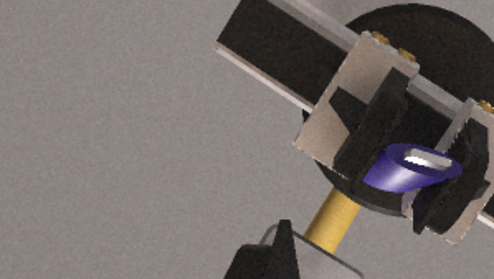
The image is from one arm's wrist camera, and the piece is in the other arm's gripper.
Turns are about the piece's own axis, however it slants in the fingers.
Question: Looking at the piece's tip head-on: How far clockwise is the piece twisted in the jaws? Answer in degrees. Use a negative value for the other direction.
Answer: -16
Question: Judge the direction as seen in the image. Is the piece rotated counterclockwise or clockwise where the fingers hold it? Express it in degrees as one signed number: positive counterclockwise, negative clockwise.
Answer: 16
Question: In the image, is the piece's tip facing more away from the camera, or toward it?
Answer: Toward
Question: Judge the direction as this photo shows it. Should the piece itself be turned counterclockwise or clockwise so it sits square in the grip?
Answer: Clockwise
